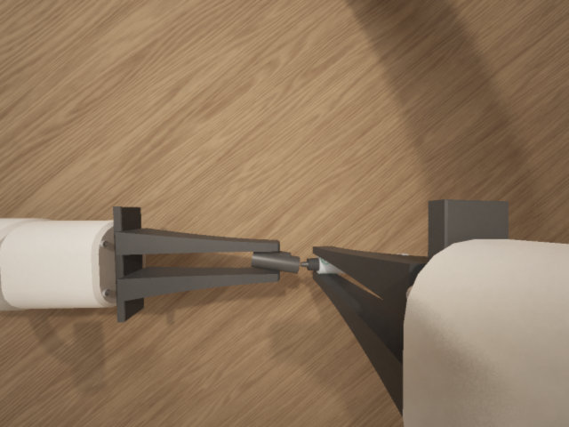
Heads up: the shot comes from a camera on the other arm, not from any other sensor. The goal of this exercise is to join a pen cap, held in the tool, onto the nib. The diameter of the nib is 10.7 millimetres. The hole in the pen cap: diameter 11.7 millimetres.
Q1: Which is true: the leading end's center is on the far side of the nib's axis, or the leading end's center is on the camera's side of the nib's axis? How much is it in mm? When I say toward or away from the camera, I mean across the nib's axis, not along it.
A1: Can't tell exactly from this view: somewhere between 9.0 mm to the camera's side and 10.0 mm to the far side. I'd look again from closer, or from another side.
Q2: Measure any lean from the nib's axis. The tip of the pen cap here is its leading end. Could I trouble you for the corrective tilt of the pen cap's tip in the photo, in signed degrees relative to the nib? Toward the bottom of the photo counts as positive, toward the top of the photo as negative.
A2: -9°
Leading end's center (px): x=298, y=265
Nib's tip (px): x=300, y=264
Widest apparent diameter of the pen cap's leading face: 17 px
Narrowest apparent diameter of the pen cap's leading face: 3 px
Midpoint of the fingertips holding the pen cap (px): x=280, y=259
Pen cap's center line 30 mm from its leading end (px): x=261, y=259
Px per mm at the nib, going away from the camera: 0.2
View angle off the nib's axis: 79°
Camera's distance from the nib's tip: 16.8 cm
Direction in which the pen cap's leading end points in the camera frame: [0.99, 0.16, 0.04]
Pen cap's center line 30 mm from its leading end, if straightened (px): x=261, y=265
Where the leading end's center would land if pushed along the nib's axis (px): x=301, y=265
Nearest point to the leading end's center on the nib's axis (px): x=298, y=264
